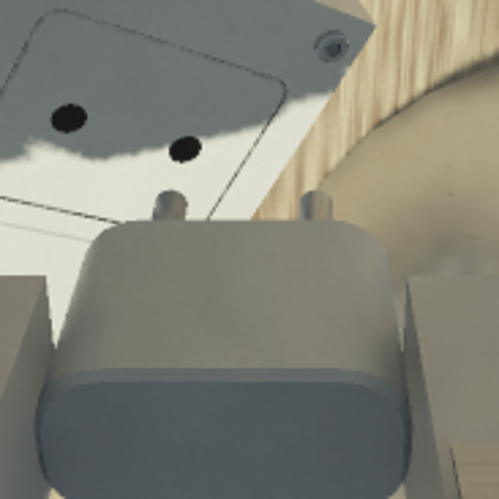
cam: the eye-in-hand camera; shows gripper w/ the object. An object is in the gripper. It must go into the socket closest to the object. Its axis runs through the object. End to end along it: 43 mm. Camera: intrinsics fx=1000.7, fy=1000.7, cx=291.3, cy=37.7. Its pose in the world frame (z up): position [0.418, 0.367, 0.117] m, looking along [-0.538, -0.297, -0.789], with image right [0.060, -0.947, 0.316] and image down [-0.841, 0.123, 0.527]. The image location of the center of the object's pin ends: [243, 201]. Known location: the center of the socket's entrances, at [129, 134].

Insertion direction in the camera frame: [-0.32, -0.53, 0.79]
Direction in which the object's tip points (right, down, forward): [0.00, -0.40, 0.92]
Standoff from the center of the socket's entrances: 20.3 mm
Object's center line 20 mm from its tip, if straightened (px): [291, 314]
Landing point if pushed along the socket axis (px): [205, 112]

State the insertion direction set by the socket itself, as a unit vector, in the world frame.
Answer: [0.00, 0.00, -1.00]

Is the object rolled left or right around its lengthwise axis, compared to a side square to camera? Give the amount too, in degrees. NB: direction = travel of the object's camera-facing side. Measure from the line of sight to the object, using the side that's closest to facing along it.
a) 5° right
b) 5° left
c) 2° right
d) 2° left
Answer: b

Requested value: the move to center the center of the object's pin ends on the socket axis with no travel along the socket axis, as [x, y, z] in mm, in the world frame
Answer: [-2.1, 11.4, 0.0]

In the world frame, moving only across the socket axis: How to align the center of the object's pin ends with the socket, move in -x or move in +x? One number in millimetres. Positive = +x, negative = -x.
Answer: -2.1

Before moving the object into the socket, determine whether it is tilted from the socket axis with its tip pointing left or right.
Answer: Right

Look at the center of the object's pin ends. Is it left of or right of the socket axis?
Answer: Right

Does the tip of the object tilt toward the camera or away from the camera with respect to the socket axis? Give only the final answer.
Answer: Away

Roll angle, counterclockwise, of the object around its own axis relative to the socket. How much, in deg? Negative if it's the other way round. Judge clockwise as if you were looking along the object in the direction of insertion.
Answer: +30

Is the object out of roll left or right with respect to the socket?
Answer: Left

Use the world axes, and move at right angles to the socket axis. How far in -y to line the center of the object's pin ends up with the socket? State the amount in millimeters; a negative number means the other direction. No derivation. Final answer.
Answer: -11.4
